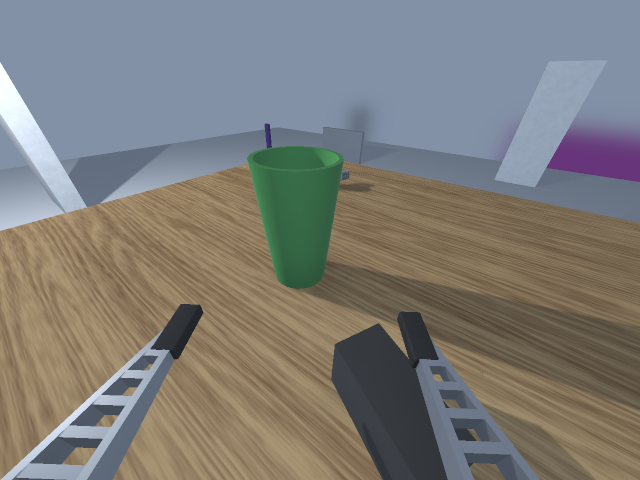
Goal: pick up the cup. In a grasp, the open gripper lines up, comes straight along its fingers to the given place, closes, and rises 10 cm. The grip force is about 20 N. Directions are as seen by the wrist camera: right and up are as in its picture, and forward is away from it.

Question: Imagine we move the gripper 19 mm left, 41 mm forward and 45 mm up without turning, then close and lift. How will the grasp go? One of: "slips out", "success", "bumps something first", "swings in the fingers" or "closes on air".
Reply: closes on air

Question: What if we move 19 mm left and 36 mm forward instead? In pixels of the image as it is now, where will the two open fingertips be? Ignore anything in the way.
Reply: (202, 292) and (352, 297)

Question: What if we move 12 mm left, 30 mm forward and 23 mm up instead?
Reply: (207, 259) and (362, 265)

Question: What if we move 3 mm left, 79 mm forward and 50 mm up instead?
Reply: (246, 223) and (363, 227)

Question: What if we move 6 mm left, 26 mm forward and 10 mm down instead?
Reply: (213, 311) and (374, 317)

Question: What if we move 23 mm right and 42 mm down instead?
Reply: (246, 388) and (441, 396)

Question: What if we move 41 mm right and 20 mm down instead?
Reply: (280, 346) and (475, 353)
